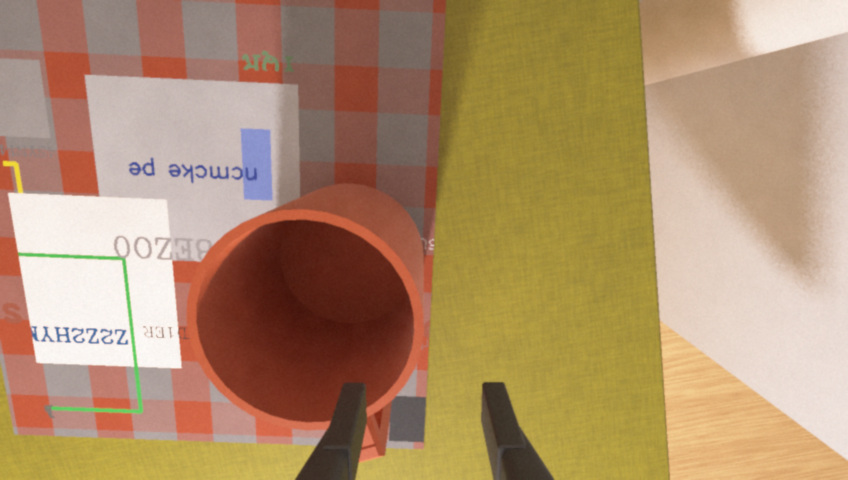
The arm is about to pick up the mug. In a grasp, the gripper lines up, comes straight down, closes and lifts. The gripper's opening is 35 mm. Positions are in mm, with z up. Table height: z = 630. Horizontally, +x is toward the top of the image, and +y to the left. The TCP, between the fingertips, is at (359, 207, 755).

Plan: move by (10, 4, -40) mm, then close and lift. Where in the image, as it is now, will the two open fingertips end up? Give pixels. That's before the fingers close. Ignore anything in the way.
(369, 320) and (459, 319)

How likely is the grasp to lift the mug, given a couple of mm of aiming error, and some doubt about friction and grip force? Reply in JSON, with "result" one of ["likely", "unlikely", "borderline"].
{"result": "likely"}

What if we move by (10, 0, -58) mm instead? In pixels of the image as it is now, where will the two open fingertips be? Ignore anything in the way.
(383, 302) and (464, 302)
